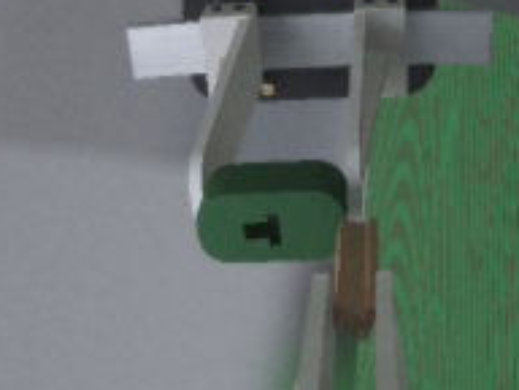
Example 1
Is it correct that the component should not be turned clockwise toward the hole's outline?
Yes
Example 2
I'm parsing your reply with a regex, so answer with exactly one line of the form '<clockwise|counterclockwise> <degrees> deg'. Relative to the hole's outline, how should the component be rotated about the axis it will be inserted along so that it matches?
counterclockwise 18 deg
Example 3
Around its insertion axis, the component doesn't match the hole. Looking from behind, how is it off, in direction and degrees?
Clockwise by 18°
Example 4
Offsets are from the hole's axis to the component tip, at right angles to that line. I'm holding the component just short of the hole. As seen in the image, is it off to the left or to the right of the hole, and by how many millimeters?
To the right, 22 mm
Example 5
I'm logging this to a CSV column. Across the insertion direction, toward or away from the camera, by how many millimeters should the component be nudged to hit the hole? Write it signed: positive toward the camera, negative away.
-5
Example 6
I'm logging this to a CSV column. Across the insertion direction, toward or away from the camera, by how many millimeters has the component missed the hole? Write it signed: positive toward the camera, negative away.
5
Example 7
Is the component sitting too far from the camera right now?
No
